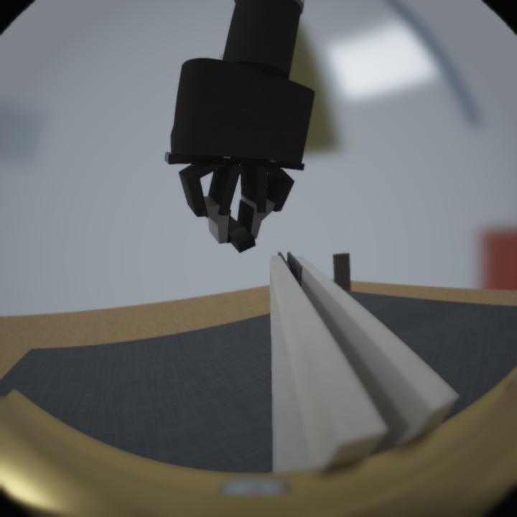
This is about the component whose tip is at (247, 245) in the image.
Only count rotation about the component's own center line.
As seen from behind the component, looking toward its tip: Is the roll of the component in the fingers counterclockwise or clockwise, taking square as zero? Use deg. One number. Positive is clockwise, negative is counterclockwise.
18
